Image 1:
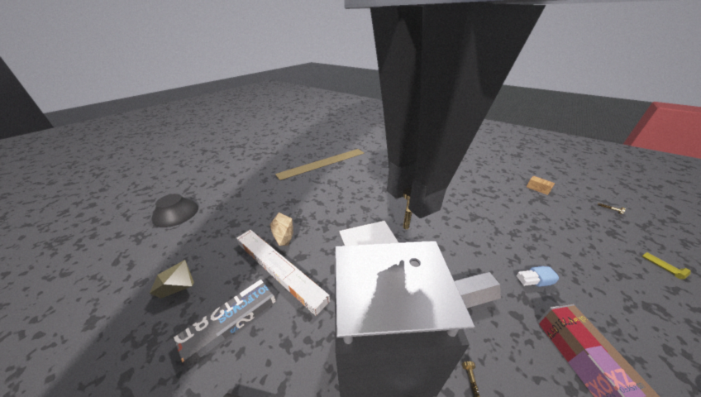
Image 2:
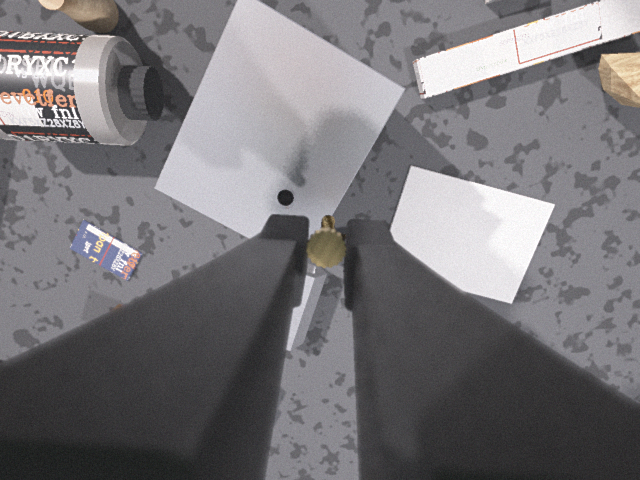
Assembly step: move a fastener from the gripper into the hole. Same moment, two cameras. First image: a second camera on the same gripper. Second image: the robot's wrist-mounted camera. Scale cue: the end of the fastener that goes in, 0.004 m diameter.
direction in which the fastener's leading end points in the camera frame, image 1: [0.01, 0.80, 0.60]
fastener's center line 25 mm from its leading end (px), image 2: x=326, y=247
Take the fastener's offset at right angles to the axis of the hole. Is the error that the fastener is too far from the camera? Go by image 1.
Yes
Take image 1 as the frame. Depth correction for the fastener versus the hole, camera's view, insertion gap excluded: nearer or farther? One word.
nearer
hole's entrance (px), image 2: x=285, y=198
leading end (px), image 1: x=406, y=227
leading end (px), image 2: x=328, y=220
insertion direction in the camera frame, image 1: [0.01, 0.80, 0.60]
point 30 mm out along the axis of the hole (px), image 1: x=423, y=226
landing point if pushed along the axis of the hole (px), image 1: x=402, y=245
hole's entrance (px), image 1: x=415, y=262
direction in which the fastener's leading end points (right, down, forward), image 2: [0.03, -0.30, 0.95]
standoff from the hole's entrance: 15.9 mm
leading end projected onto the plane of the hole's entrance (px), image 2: x=328, y=208
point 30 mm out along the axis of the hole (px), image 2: x=272, y=221
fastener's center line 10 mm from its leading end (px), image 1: x=408, y=215
